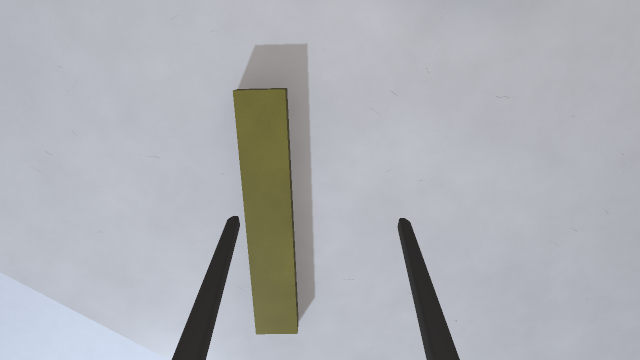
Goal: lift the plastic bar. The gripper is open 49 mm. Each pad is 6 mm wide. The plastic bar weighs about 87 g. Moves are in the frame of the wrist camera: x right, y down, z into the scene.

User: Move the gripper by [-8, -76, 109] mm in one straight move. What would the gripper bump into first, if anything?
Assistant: Nothing
